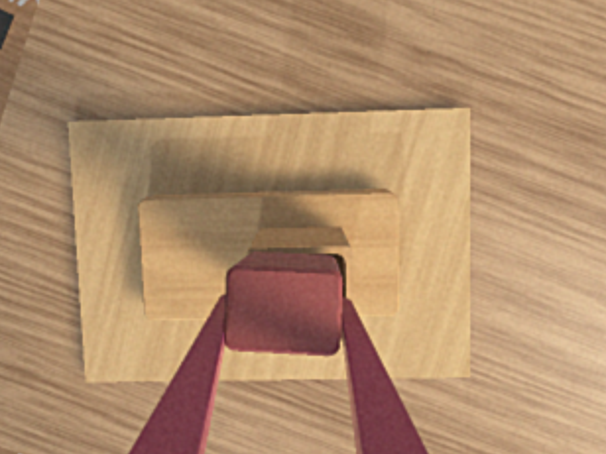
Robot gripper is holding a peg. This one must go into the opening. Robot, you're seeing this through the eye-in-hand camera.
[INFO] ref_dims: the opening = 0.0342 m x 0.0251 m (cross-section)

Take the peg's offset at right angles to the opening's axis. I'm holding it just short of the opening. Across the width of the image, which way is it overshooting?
To the left.
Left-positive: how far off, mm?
3.8 mm
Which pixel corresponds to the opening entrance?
(300, 287)
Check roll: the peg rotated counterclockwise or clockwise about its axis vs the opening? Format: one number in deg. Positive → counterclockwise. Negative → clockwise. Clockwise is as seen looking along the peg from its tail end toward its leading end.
-4
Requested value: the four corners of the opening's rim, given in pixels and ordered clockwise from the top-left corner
(253, 255), (345, 253), (347, 319), (256, 320)
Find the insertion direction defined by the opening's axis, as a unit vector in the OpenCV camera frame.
[0.04, -0.09, 1.00]
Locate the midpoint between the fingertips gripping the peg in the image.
(285, 300)
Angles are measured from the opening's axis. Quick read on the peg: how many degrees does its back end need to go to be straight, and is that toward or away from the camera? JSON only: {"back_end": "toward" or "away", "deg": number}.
{"back_end": "away", "deg": 7}
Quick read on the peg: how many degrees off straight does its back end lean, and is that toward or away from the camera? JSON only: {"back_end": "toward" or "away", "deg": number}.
{"back_end": "toward", "deg": 7}
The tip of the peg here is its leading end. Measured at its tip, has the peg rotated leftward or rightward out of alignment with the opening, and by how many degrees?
Rightward, 2°
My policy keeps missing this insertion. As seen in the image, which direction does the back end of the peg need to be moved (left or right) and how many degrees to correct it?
Right, 2 degrees
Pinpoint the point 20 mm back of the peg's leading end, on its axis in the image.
(287, 296)
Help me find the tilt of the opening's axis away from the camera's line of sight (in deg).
16 degrees
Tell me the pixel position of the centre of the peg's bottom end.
(290, 286)
